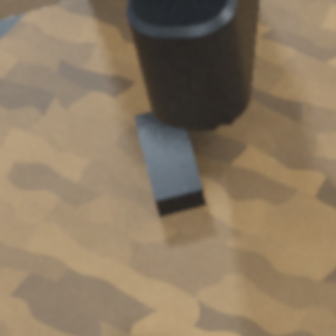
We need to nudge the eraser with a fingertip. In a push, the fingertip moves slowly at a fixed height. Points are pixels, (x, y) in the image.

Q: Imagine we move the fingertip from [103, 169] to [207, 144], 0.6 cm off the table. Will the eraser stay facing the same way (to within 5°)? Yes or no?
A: No
